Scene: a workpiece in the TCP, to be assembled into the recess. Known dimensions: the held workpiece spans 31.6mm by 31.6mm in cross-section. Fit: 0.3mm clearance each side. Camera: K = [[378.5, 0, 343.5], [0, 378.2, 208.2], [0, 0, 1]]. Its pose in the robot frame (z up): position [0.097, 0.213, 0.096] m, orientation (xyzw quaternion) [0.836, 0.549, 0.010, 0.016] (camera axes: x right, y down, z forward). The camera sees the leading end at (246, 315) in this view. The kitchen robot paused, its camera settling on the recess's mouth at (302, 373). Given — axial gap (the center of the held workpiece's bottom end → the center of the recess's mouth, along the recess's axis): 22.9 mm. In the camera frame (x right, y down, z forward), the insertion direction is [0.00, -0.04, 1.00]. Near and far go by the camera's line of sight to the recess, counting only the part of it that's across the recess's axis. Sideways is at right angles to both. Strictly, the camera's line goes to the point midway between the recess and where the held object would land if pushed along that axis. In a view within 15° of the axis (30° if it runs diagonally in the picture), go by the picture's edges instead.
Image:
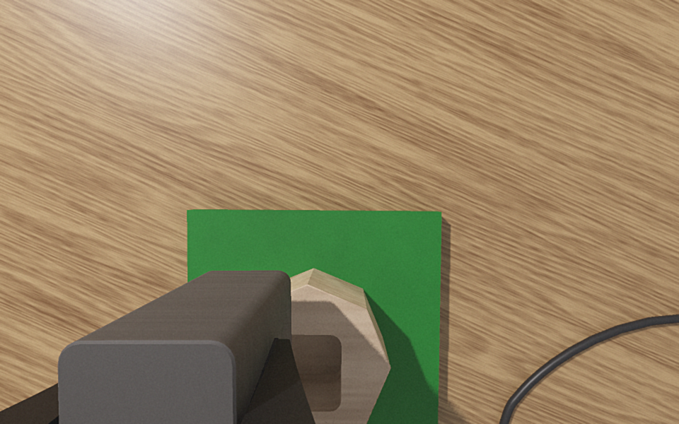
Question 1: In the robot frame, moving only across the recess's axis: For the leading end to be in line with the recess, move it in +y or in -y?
+y

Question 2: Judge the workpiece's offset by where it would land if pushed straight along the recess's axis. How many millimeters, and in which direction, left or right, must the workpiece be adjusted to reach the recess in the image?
28.3 mm, right

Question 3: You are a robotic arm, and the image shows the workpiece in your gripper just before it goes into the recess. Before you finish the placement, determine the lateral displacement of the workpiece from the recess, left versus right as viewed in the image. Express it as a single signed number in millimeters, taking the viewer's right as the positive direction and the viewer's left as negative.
-28.3 mm

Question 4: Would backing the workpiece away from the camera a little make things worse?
No

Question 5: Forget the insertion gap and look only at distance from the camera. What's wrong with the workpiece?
Too close to the camera.

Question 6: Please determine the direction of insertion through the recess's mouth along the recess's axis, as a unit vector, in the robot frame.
[0.00, 0.00, -1.00]

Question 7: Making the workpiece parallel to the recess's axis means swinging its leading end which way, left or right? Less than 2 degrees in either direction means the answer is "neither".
neither

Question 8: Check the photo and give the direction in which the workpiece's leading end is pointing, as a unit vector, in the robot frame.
[0.01, 0.00, -1.00]

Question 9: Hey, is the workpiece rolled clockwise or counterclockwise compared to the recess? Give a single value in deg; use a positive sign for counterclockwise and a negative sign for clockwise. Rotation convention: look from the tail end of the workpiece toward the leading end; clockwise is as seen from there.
1

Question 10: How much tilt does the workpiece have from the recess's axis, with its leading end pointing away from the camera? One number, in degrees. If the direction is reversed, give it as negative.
0

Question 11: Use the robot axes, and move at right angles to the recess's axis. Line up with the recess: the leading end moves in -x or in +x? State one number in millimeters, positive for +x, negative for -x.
35.8

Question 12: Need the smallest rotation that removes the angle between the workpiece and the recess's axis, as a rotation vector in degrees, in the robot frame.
[0, 1, 0]
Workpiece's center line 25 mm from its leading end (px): (223, 342)
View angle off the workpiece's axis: 22 degrees
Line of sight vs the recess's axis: 26 degrees
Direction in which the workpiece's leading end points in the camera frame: [0.01, -0.03, 1.00]
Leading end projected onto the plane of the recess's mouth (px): (260, 297)
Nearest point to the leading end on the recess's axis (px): (295, 403)
